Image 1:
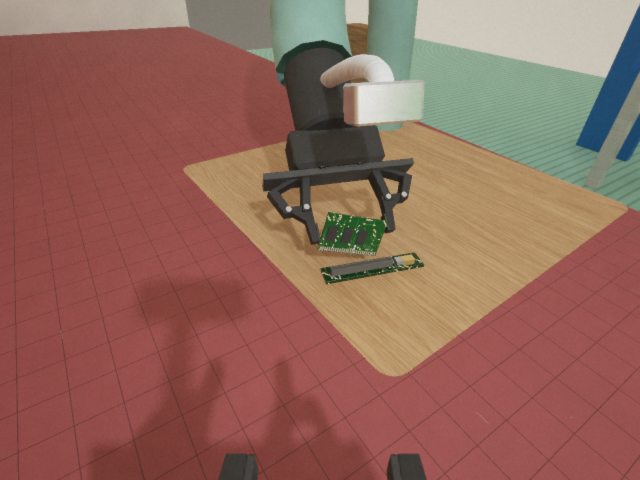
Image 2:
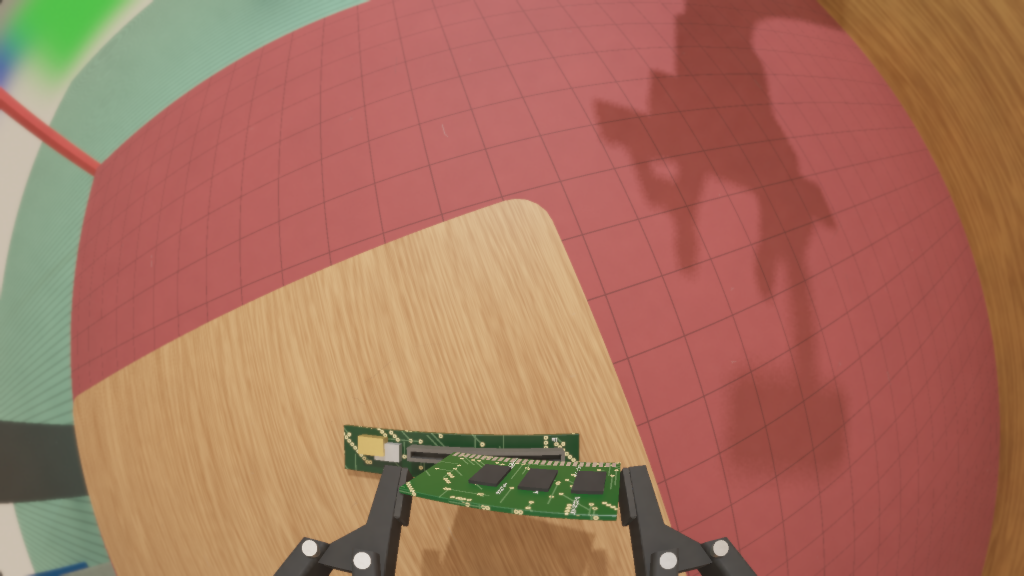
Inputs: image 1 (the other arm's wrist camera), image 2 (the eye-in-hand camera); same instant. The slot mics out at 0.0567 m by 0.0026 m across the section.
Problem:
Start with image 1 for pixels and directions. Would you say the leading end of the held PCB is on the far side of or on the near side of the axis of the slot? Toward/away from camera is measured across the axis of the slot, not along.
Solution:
near side
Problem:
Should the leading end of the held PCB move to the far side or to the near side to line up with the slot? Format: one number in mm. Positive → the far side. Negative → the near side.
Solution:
10
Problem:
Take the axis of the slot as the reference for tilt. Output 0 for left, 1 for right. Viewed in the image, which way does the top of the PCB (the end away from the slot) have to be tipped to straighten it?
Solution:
0
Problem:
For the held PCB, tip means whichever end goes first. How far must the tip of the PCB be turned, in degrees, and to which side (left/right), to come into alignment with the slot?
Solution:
12 degrees, right
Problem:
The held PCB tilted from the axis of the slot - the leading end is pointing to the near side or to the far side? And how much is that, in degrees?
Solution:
14° to the near side
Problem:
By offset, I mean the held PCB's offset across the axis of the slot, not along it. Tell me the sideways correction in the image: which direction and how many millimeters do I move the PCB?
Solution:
Right, 14 mm
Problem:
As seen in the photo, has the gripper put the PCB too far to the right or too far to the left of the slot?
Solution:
It has put it too far to the left.
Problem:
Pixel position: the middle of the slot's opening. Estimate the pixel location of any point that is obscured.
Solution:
x=362, y=263
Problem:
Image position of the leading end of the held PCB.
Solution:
x=347, y=252
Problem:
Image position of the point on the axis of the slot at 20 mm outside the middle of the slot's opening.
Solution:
x=364, y=246
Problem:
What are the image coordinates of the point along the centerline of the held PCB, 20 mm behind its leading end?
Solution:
x=353, y=232
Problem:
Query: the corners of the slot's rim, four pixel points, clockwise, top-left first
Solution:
x=332, y=267, x=390, y=257, x=391, y=259, x=333, y=269
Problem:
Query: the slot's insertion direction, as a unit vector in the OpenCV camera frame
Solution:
[-0.02, 0.79, 0.61]
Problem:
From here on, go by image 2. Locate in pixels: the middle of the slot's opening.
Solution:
x=484, y=458
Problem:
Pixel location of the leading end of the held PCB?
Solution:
x=533, y=461
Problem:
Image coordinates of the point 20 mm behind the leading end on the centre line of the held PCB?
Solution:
x=515, y=486
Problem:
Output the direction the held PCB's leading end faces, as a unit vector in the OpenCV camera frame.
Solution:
[0.29, 0.10, 0.95]
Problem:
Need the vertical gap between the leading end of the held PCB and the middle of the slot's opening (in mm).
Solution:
18
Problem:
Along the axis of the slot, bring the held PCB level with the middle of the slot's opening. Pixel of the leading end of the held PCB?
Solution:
x=530, y=451
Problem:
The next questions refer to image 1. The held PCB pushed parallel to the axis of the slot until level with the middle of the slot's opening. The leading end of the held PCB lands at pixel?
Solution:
x=345, y=268
